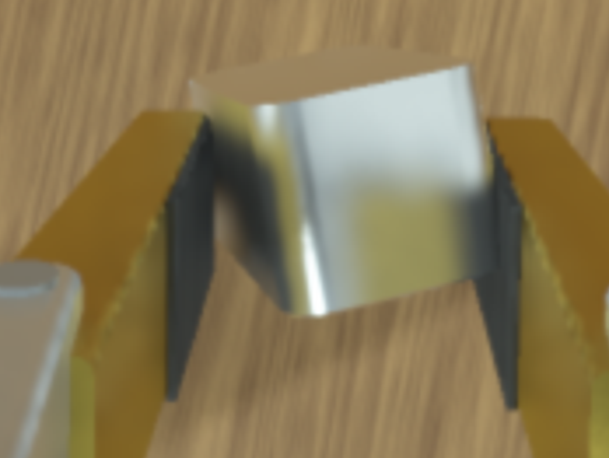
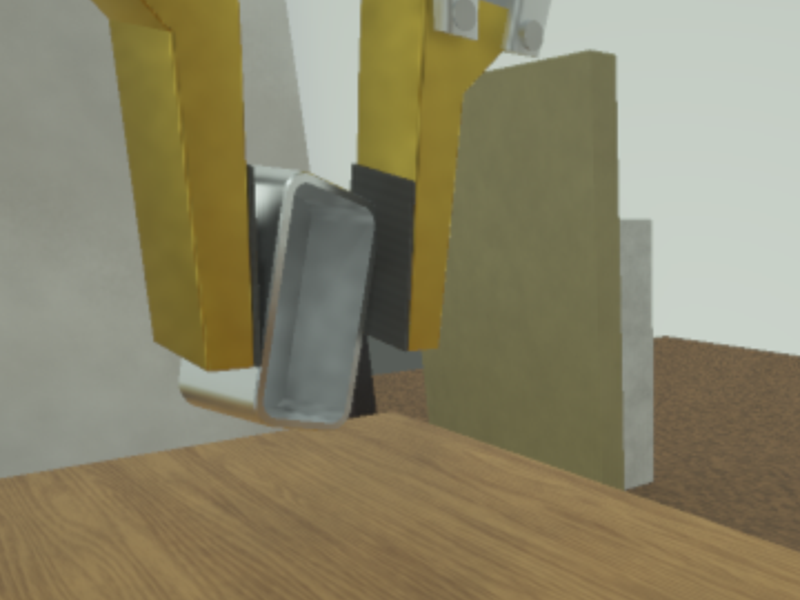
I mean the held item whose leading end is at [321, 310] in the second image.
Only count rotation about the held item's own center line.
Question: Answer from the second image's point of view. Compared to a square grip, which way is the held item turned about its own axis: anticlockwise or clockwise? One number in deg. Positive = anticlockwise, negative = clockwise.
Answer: -16

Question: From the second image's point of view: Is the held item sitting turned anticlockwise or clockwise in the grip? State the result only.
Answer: clockwise

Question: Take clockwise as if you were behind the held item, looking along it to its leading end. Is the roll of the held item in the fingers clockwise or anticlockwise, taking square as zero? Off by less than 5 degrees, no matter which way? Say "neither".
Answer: anticlockwise

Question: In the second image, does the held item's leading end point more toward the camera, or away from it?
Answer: toward

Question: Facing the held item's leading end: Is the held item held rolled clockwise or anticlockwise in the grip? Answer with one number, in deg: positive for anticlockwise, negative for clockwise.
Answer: -16
